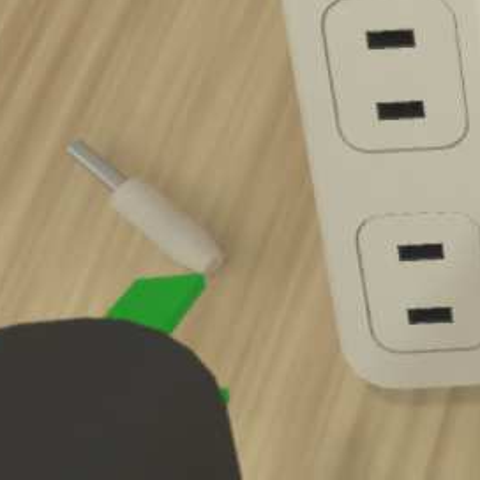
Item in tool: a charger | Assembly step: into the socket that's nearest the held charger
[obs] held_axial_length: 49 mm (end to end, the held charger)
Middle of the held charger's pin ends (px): (185, 338)
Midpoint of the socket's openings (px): (395, 75)
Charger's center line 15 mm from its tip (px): (104, 454)
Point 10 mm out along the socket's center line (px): (376, 98)
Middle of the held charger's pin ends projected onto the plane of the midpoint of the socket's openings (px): (394, 77)
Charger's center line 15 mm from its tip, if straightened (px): (91, 455)
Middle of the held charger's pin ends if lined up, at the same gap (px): (187, 334)
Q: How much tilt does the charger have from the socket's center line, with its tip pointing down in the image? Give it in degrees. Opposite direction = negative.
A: 0
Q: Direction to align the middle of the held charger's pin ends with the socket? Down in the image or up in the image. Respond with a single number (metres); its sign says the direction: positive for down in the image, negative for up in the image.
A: -0.0004
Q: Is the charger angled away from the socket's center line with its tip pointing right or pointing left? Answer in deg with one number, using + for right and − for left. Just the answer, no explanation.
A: -4
